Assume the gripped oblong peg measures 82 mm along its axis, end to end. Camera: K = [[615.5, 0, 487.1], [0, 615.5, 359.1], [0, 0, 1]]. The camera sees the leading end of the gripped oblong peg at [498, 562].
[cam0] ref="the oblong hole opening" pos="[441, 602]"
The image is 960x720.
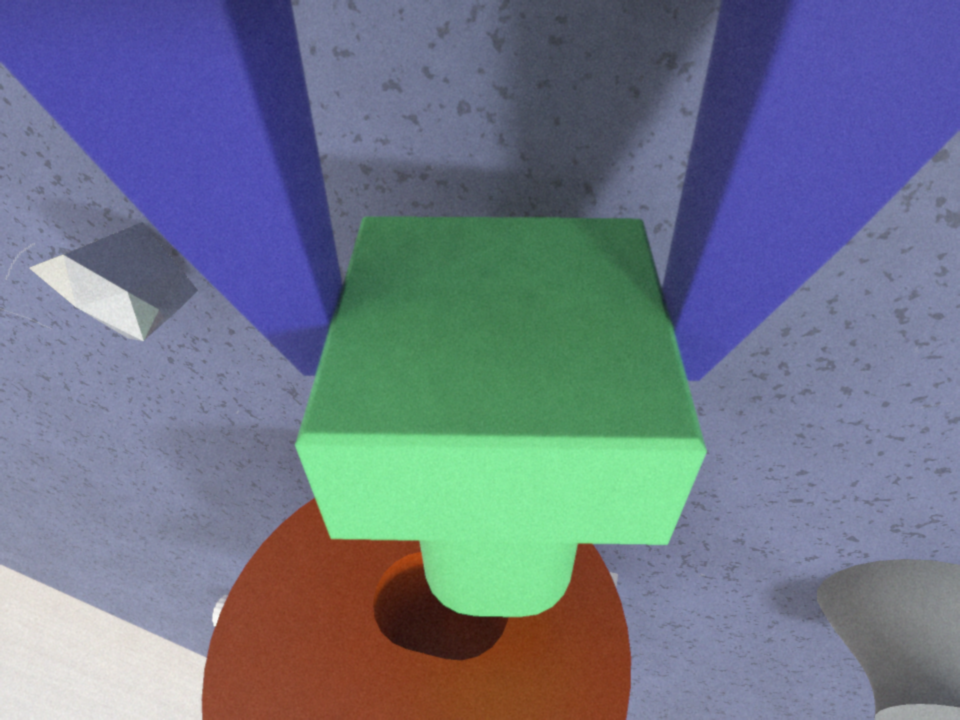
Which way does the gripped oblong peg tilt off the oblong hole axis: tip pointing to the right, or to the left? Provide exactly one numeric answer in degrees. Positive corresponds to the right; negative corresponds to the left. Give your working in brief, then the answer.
Tip at [498, 562]
50 mm back along its center line: [499, 437]
If it were straight, that would be at [499, 437]
The difference has a component of 0.0 px to the right
At about 5.39 px/mm, that's 0.0 / 5.39 = 0.0 mm
Its rear end leans asin(0.0 / 50) = 0° that way
=> 0

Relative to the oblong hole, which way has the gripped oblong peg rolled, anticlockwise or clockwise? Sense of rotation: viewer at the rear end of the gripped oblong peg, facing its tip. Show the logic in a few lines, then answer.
Across its tip, its midline runs from [426, 561] to [570, 563]
Matched to the oblong hole, that would run from [429, 547] to [569, 578]
So it's rolled about 12° anticlockwise
=> Anticlockwise

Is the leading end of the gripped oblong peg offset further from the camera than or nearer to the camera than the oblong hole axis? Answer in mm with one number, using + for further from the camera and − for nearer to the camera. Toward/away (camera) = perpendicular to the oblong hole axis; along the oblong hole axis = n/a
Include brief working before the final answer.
Tip at [498, 562], oblong hole at [441, 602]
Gap along the axis ≈ 19.6 mm
Pushed straight in, it lands at [497, 596]
Its miss has a component of 0.9 px further from the camera
Scale that way ≈ 3.72 px/mm
Offset = 0.9 / 3.72 = 0.2 mm
=> 0.2

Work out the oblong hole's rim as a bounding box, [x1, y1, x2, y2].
[373, 552, 509, 659]

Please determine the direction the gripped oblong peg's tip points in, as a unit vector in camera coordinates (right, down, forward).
[0.01, 0.70, 0.72]

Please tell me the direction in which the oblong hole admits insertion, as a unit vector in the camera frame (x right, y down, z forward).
[0.01, 0.70, 0.71]
